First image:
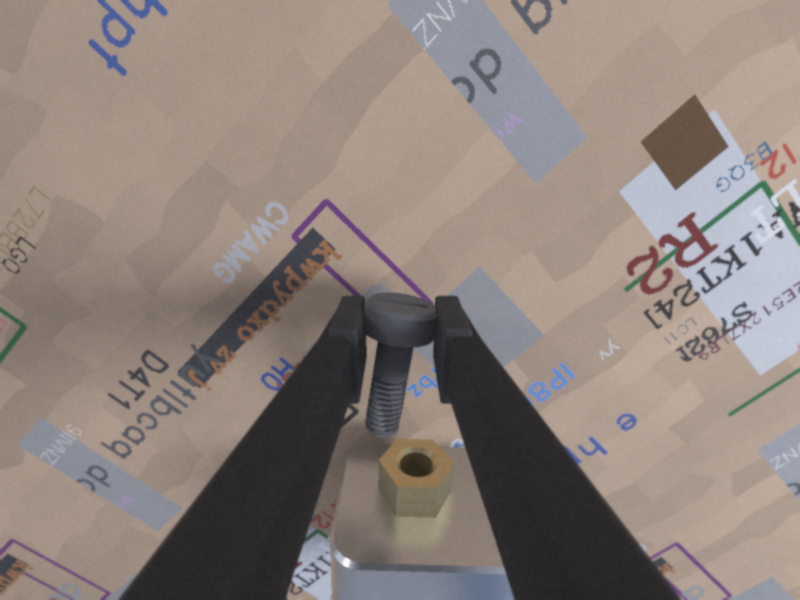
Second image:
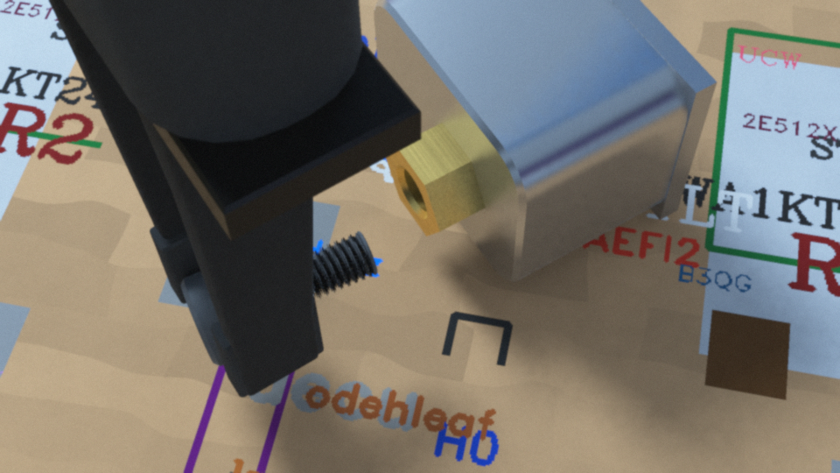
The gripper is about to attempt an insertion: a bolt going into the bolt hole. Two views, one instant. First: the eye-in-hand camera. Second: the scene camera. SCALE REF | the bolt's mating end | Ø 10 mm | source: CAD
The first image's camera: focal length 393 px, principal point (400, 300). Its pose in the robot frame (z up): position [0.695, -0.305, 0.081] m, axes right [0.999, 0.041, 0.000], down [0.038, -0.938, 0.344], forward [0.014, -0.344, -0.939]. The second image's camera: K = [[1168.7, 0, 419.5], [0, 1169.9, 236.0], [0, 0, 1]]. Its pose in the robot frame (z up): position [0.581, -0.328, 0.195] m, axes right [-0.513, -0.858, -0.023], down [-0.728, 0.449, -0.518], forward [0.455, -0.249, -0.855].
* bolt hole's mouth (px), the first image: (416, 461)
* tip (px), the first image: (381, 426)
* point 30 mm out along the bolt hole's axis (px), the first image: (422, 376)
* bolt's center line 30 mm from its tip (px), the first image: (398, 329)
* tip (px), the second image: (368, 252)
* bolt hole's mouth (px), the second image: (411, 192)
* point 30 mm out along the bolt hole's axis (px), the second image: (288, 255)
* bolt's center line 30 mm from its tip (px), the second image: (231, 310)
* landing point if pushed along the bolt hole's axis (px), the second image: (438, 216)
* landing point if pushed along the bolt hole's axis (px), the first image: (380, 472)
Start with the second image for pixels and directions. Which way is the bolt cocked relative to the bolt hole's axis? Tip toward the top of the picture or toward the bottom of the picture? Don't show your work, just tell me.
down
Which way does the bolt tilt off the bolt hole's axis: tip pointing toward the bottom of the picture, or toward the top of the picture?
down
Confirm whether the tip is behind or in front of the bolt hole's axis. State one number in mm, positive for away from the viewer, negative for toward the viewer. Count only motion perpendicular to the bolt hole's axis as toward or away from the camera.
-10.0
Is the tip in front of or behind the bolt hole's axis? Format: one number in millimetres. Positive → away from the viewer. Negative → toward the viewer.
-10.0
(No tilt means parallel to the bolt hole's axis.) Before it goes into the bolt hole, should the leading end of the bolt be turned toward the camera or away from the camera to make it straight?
away
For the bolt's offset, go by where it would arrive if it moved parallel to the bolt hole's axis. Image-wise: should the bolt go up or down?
Up
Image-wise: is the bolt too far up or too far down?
Too far down
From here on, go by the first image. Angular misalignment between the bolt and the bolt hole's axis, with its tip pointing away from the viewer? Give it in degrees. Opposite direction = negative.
-3
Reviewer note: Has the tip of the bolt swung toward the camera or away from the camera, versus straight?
The tip has swung 3° toward the camera.
